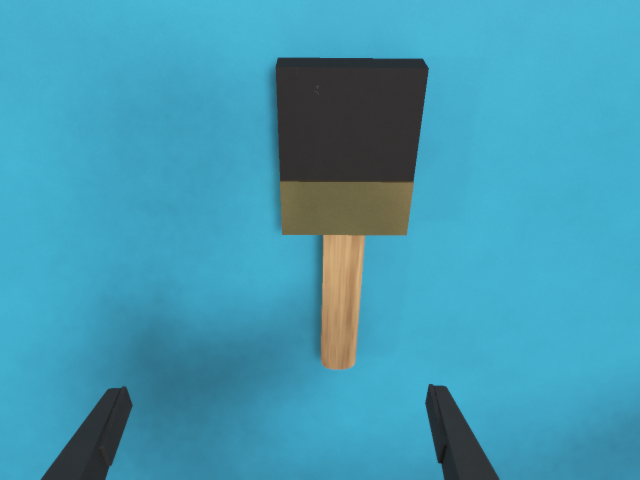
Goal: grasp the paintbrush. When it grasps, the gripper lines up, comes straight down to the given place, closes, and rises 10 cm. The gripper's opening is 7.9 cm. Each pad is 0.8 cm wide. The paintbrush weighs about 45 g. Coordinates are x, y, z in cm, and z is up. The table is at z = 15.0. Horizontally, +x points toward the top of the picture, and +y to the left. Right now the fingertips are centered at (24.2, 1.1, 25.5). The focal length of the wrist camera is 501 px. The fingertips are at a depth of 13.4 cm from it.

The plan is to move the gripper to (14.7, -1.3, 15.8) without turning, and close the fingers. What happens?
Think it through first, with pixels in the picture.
Open fingertips: (268, 358) and (416, 357)
Their height above the table: 0.8 cm
Way in: clear.
The fingers overlap it by 0.4 cm from their tips.
Width at the pads: 1.7 cm
Once gripped, the pads press on it head-on.
Weight: about 45 g
Center of mass: (344, 211), 9.1 cm horizontally from the middle of where it's gripped
The pads can hold that.
Answer: It's held firmly, and lifts cleanly.
